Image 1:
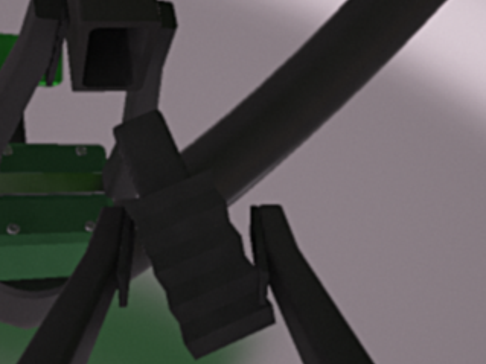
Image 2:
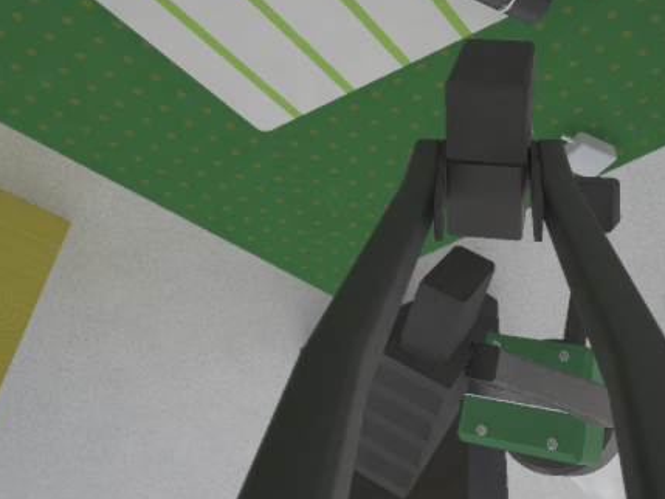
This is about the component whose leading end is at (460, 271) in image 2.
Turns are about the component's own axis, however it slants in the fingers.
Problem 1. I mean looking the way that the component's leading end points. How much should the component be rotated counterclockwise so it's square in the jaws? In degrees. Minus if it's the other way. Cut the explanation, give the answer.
+2
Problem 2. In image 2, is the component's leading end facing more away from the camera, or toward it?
Toward
